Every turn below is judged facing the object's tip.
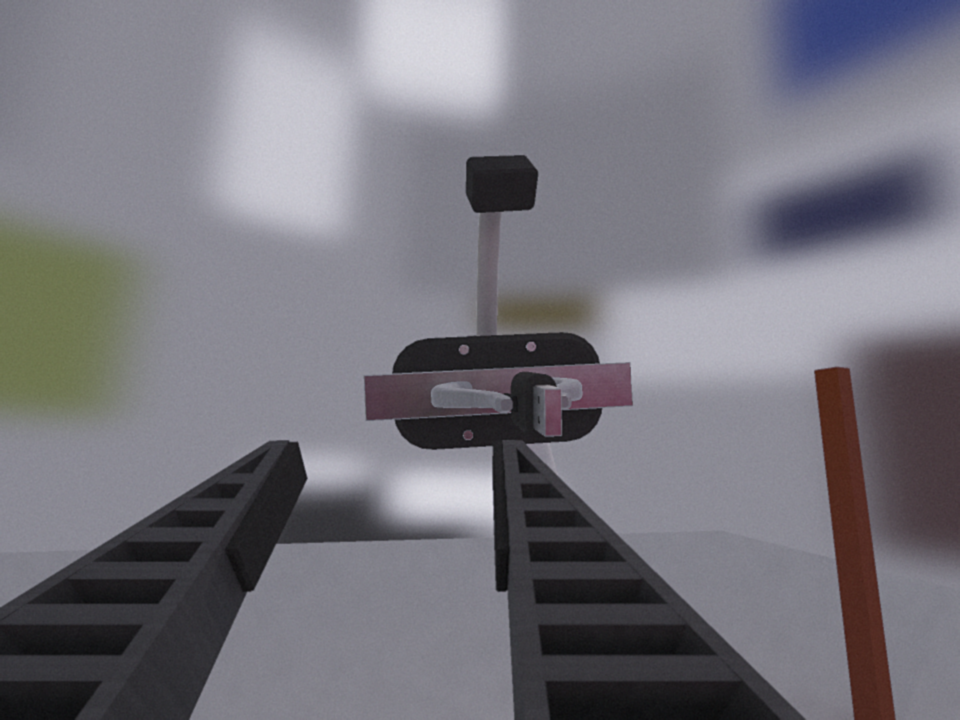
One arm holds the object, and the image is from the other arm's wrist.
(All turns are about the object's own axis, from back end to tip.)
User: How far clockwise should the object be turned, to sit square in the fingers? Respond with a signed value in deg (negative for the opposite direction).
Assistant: -2
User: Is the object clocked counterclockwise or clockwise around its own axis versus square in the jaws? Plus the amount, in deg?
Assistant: clockwise, 2 degrees
